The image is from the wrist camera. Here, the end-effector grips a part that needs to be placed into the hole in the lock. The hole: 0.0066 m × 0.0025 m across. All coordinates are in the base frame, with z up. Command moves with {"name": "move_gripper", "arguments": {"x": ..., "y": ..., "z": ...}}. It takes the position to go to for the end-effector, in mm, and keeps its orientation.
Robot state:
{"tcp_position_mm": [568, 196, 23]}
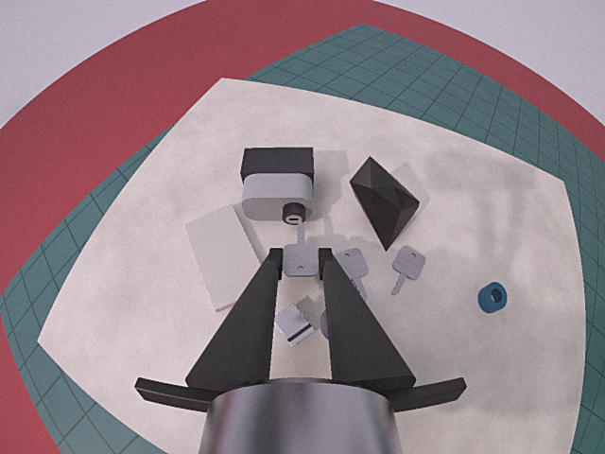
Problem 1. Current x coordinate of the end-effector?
568 mm
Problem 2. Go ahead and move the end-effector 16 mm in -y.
{"name": "move_gripper", "arguments": {"x": 568, "y": 180, "z": 23}}
